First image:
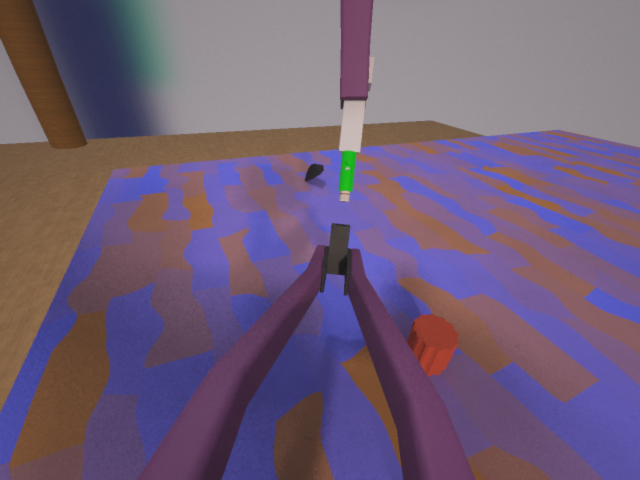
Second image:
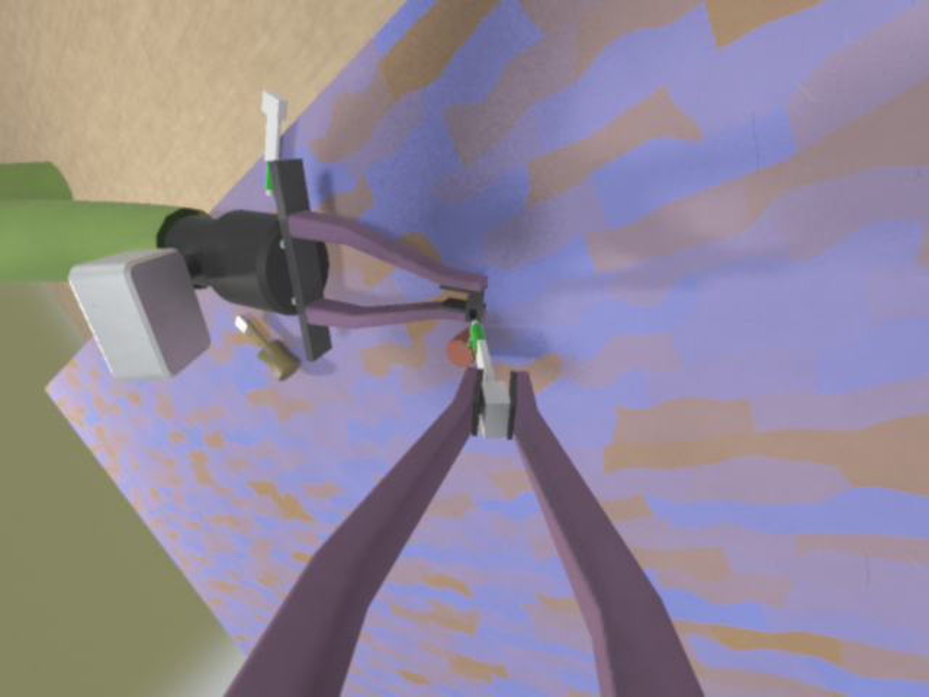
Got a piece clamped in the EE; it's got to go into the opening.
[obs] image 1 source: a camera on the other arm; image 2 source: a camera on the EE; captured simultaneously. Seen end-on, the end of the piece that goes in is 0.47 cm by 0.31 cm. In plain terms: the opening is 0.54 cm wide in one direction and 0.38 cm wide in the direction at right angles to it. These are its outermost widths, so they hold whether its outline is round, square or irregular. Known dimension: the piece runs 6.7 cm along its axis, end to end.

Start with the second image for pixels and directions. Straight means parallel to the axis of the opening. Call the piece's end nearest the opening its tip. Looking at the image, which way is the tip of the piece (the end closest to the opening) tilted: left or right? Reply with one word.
left
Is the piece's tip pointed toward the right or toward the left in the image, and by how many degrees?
Toward the left, 11°
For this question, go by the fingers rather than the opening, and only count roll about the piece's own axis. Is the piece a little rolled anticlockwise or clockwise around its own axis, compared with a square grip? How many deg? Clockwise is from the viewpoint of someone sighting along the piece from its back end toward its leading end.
Can't tell exactly from this view: somewhere between 17° clockwise and 18° anticlockwise. I'd look again from closer, or from another side.
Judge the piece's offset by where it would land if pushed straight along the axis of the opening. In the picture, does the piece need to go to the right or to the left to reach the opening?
It needs to go to the left.
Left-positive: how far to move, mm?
2.1 mm
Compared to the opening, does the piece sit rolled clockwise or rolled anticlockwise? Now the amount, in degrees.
Can't tell exactly from this view: probably between 23° clockwise and 11° anticlockwise. I'd look again from closer, or from another side.
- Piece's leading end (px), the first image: x=344, y=201
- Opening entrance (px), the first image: x=340, y=225
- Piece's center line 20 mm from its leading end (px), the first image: x=348, y=159
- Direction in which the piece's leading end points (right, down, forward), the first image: [-0.10, 0.99, 0.02]
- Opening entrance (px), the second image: x=473, y=313
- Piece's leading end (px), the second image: x=475, y=324
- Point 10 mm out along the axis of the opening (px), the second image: x=471, y=322
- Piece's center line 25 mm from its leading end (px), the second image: x=481, y=352
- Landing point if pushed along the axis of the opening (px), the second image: x=477, y=314
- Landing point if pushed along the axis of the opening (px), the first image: x=341, y=224
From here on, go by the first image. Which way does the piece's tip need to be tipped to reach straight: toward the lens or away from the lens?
Away from the lens, by 11°.
